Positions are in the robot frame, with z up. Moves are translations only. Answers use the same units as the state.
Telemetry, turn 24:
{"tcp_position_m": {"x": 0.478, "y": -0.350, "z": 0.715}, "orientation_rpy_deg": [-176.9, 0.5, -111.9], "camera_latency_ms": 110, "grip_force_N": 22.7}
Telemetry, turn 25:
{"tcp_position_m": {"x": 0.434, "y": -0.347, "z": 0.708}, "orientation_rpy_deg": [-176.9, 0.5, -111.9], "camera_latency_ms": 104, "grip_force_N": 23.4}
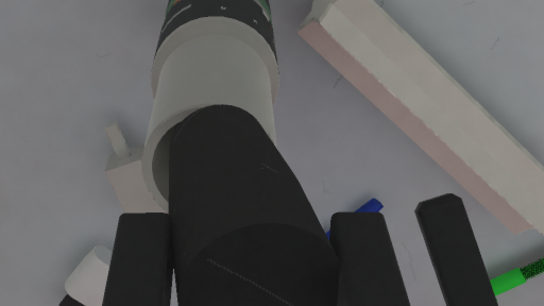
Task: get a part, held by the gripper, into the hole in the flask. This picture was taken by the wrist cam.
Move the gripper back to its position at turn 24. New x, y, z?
{"x": 0.478, "y": -0.350, "z": 0.715}

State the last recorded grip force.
23.4 N
